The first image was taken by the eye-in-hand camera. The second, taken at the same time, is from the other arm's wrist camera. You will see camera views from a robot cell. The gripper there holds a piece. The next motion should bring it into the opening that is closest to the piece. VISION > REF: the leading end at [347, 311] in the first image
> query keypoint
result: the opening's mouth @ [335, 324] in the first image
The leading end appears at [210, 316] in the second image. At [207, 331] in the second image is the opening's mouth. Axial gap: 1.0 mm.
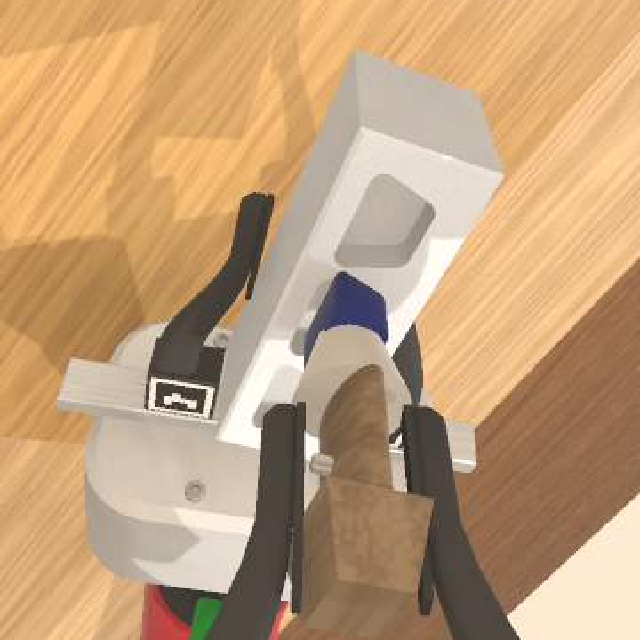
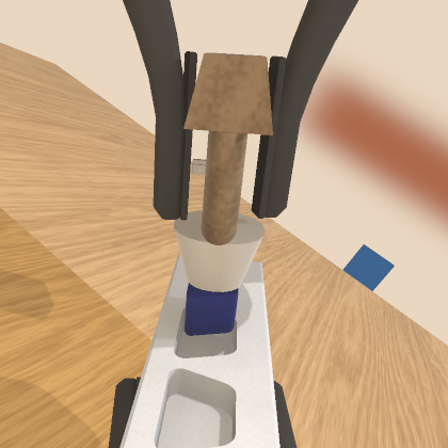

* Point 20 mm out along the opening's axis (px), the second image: [216, 241]
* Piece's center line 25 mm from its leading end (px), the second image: [221, 203]
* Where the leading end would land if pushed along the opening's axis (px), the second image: [210, 320]
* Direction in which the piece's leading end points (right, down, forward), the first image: [-0.01, -0.62, 0.79]
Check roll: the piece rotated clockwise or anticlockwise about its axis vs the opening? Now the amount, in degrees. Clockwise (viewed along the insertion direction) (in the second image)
0 degrees
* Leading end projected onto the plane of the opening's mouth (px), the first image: [346, 307]
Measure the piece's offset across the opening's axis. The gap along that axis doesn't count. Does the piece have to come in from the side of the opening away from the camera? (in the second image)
Yes
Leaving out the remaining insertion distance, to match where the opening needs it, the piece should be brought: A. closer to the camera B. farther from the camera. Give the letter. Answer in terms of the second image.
A
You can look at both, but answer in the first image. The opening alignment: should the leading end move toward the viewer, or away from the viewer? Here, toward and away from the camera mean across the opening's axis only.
Away
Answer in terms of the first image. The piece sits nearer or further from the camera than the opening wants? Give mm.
Nearer, 4.1 mm.
